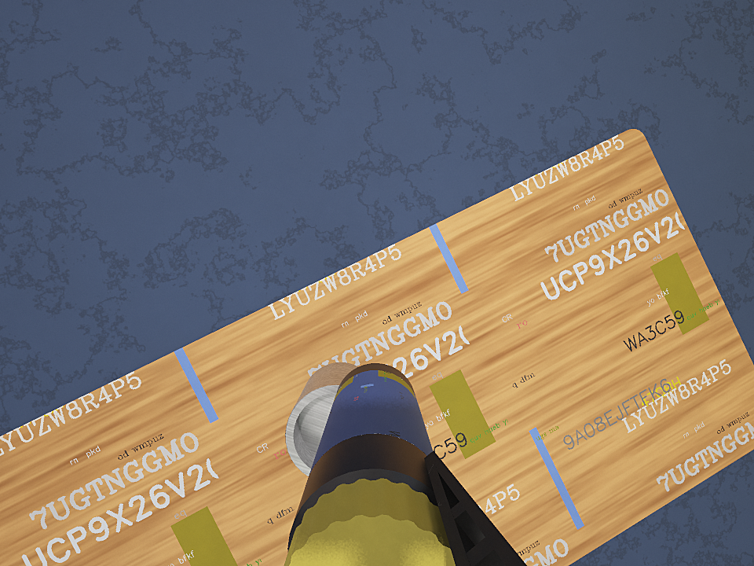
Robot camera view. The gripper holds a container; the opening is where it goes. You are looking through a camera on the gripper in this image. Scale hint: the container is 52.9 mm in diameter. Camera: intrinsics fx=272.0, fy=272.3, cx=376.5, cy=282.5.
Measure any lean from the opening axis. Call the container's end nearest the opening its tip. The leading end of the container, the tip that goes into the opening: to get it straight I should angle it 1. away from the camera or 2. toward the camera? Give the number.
1

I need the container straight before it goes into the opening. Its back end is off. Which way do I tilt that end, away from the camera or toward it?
Toward the camera.

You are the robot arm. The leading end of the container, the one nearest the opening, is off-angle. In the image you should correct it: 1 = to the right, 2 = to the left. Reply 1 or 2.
2

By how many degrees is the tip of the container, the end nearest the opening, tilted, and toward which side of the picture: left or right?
4° to the right

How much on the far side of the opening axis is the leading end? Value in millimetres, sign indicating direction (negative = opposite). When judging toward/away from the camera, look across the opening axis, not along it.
-22.9
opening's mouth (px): x=334, y=434
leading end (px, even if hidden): x=375, y=401
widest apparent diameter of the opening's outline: 83 px
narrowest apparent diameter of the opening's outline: 79 px
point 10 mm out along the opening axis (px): x=333, y=442
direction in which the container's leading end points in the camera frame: [0.00, -0.04, 1.00]
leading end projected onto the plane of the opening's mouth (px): x=375, y=398
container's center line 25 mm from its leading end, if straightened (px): x=378, y=419
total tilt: 6°
